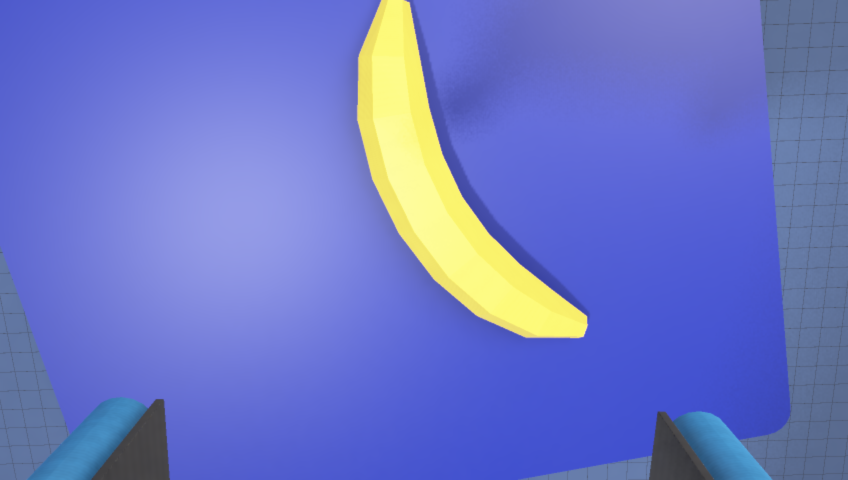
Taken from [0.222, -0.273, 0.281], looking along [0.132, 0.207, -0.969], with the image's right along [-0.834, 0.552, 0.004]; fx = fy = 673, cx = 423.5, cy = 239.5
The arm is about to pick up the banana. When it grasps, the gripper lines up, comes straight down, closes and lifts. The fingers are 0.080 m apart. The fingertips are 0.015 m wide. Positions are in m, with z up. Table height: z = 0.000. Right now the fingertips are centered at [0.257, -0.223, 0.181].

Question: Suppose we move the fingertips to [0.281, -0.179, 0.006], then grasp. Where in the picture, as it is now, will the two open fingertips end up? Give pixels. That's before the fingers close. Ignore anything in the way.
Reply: [333, 329] and [517, 334]

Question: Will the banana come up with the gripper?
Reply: No.

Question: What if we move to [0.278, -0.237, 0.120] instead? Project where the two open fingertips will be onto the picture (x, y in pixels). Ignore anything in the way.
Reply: [156, 313] and [472, 321]

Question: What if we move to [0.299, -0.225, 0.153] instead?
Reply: [56, 460] and [431, 469]

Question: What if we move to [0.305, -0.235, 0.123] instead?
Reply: [74, 378] and [389, 385]

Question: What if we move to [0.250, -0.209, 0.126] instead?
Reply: [307, 351] and [630, 359]
